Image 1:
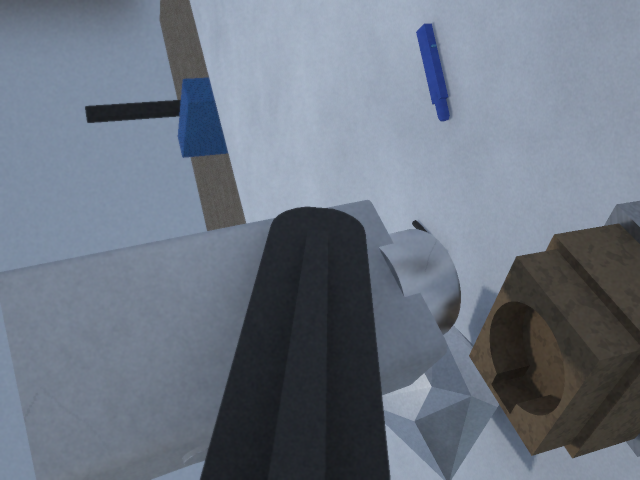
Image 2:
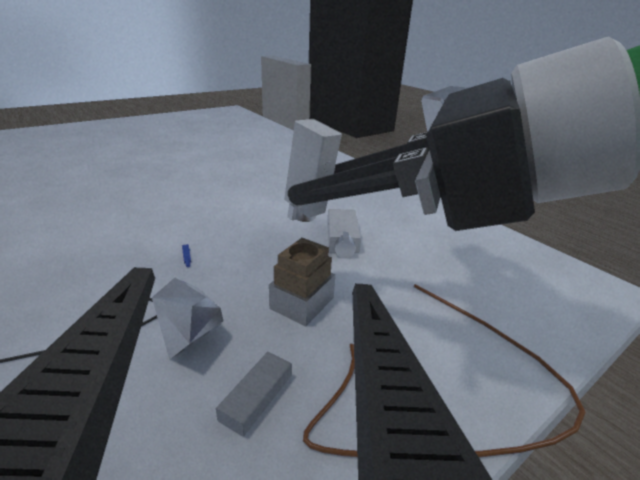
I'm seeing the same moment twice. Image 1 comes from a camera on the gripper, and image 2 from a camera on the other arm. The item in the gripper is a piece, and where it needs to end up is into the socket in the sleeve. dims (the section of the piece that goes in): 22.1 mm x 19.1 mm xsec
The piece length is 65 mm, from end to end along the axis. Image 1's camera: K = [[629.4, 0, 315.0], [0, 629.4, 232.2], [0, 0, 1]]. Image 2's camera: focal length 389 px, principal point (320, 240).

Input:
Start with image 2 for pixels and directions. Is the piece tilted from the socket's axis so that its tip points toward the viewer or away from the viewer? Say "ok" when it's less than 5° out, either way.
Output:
ok

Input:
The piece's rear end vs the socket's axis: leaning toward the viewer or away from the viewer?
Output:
toward

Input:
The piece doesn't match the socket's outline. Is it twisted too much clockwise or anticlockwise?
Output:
clockwise

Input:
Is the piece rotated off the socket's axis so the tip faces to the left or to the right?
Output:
left

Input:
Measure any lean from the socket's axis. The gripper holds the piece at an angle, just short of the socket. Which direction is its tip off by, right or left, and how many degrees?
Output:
Left, 7 degrees

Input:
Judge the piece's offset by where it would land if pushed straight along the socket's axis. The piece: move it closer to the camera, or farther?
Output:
Closer

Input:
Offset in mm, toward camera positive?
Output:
-17.6 mm
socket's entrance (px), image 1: (524, 357)
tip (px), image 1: (426, 281)
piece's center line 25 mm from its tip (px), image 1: (297, 317)
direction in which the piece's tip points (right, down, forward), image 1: [0.88, -0.19, 0.44]
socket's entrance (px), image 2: (303, 251)
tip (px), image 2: (302, 215)
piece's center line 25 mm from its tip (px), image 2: (308, 184)
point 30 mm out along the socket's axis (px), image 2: (304, 213)
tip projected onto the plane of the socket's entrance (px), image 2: (302, 238)
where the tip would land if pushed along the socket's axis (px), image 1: (517, 264)
